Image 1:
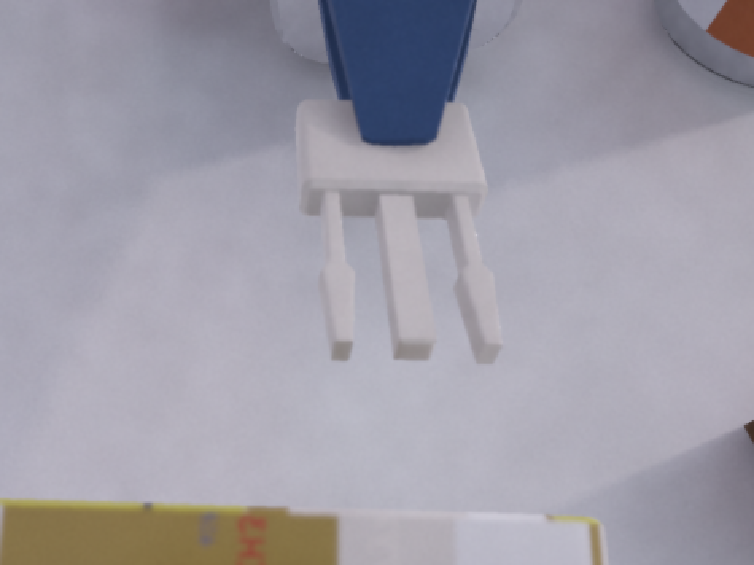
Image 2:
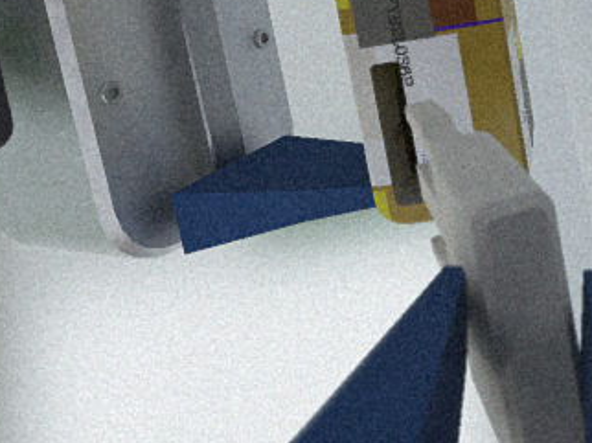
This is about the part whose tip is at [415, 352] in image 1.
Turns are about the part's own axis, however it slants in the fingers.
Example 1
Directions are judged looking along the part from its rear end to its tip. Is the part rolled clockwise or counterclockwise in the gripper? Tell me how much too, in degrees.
11 degrees counterclockwise
